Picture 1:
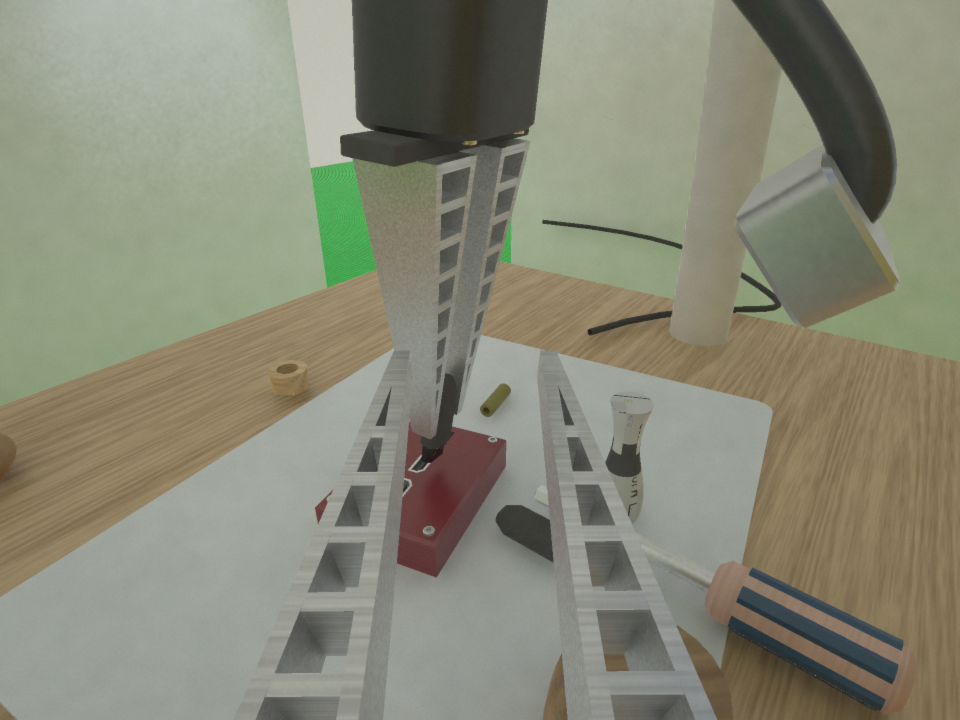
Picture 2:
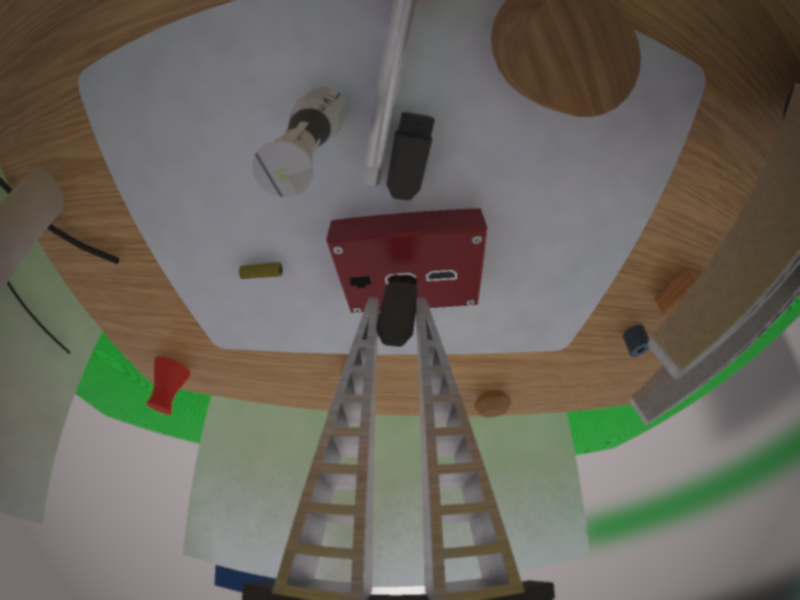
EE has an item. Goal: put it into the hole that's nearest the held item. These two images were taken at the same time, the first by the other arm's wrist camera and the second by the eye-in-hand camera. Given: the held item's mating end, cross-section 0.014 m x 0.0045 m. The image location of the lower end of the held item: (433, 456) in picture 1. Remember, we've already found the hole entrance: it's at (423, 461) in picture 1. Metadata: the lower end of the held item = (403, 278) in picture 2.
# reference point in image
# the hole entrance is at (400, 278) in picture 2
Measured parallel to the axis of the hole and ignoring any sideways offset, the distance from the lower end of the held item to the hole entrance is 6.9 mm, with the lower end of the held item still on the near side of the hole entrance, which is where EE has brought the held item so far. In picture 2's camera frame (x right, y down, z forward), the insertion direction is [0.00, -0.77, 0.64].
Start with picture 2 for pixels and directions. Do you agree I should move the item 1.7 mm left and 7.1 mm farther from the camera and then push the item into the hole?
No. Tilt the item's back end 7° right and 6° farther from the camera, pivoting on its tip. Turn it 6° counterclockwise, as seen from its back end. Then make that move, and guide it straight in.
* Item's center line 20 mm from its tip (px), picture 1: (438, 420)
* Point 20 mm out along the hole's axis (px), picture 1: (420, 427)
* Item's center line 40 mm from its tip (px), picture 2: (393, 338)
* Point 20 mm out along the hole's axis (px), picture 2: (400, 306)
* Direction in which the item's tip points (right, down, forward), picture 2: [0.12, -0.69, 0.72]
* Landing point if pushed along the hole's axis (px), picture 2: (403, 268)
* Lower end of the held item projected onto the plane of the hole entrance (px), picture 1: (433, 468)
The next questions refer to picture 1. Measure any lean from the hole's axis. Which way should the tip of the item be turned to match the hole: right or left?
Right
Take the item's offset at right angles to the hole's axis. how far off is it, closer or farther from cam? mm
closer, 5.5 mm
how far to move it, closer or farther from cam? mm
farther, 5.5 mm
